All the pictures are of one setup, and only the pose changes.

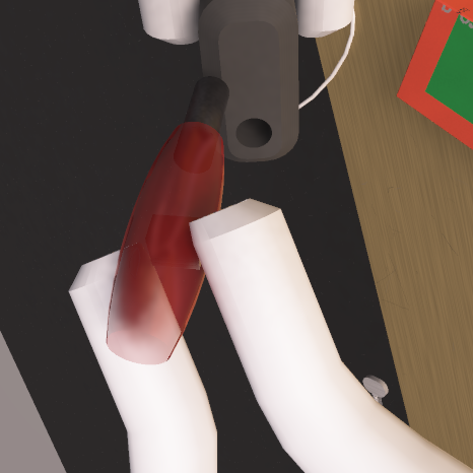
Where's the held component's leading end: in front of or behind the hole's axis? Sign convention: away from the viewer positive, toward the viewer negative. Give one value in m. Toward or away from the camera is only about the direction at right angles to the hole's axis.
-0.0070
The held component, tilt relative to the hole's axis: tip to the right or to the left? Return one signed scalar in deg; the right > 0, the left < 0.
10
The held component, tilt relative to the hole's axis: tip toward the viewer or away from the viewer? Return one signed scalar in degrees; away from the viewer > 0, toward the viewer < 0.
-6
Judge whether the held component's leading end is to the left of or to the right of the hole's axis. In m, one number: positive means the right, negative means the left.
-0.0052
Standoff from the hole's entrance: 0.0006 m

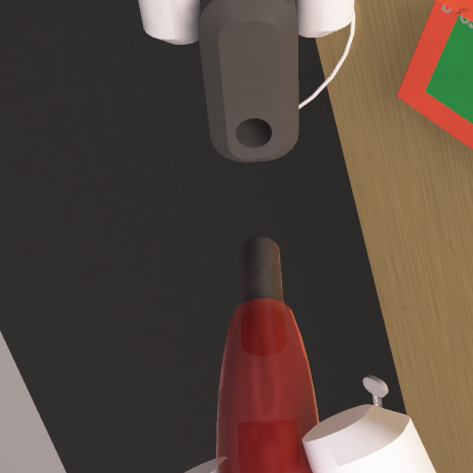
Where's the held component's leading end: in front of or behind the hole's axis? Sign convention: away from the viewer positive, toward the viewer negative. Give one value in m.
0.0000
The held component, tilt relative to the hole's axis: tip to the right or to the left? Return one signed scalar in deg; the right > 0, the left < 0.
0
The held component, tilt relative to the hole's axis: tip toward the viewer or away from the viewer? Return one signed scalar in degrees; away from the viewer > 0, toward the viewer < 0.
0
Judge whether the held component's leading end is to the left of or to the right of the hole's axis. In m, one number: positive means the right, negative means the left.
0.0000
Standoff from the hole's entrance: 0.0215 m

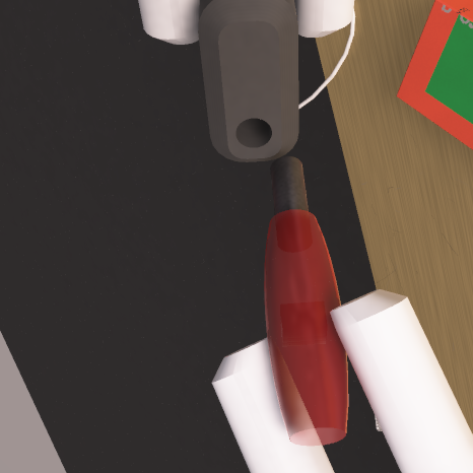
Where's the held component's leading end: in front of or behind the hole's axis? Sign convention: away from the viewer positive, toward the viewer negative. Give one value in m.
0.0048
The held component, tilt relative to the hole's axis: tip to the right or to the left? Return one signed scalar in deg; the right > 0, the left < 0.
-1
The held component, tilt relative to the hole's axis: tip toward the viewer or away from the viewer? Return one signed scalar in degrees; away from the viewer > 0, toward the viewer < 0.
-12
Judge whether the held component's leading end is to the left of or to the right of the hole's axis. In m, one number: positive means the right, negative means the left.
0.0039
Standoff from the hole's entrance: 0.0014 m

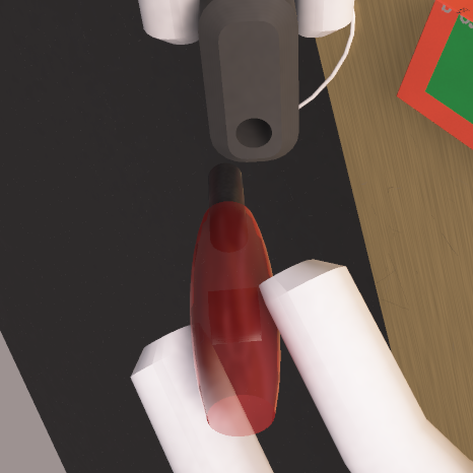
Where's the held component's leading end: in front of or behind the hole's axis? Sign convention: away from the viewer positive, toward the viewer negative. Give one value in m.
0.0027
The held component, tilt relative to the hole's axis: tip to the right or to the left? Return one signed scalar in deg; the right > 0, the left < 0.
-2
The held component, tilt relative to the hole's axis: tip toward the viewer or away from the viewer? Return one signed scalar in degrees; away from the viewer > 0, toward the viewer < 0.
5
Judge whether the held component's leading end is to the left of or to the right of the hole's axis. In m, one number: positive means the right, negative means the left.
-0.0039
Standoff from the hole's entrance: 0.0055 m

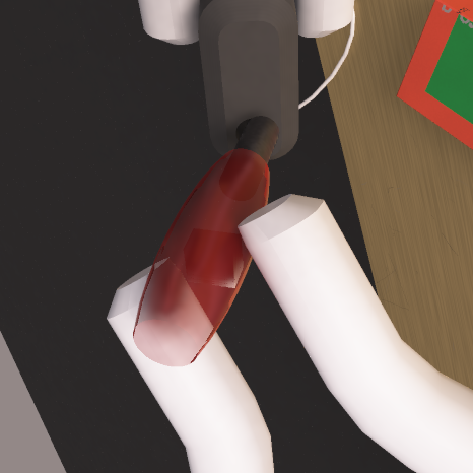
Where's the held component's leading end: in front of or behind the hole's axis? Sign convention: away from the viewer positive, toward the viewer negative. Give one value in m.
-0.0021
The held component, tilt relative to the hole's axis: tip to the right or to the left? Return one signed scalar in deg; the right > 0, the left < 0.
15
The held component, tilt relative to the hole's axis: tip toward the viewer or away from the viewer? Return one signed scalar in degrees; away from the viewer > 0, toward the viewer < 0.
6
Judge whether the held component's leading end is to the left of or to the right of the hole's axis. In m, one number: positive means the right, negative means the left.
0.0012
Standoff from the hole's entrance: 0.0024 m

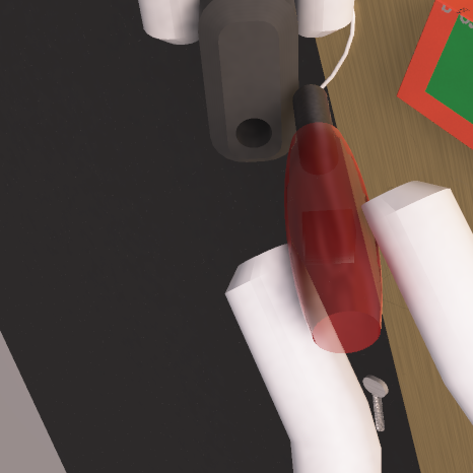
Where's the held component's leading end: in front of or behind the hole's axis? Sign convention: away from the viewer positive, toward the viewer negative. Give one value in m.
-0.0048
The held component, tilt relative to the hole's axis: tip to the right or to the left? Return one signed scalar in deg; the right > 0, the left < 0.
0
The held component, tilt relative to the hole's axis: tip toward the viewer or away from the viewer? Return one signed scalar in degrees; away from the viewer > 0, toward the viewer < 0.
0
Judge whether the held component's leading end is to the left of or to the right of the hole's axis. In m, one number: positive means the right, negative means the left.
0.0076
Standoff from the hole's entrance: 0.0006 m

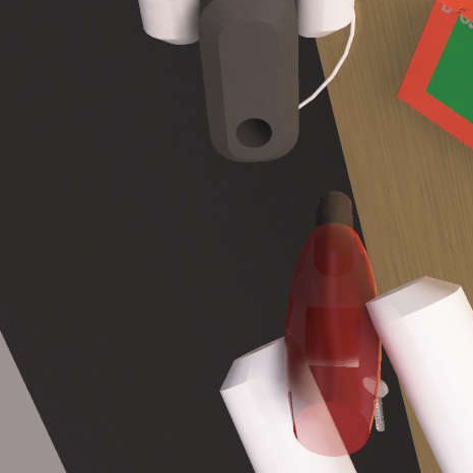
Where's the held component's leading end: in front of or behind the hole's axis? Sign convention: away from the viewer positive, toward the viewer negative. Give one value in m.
0.0046
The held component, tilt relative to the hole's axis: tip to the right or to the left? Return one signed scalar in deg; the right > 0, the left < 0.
6
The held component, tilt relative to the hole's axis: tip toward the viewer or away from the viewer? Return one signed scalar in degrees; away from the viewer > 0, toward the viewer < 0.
14
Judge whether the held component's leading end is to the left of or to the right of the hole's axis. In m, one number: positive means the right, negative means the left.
0.0092
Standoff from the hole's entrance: 0.0108 m

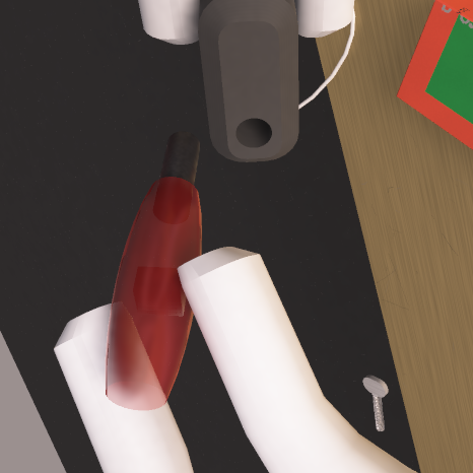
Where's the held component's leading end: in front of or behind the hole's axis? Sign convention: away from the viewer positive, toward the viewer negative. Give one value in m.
0.0016
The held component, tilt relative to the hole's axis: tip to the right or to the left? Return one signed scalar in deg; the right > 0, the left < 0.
5
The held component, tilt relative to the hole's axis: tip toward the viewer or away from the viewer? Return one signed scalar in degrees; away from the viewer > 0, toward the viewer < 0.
-5
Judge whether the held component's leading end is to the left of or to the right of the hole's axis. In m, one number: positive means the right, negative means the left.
-0.0092
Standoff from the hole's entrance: 0.0004 m
